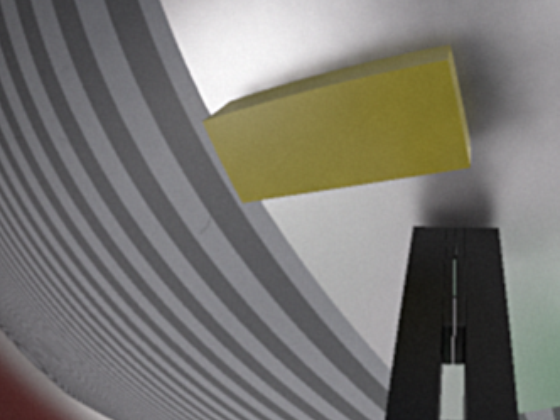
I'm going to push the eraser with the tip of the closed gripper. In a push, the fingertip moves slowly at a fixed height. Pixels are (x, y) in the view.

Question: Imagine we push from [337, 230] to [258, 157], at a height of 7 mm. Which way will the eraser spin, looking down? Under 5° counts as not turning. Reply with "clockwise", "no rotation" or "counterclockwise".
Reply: clockwise
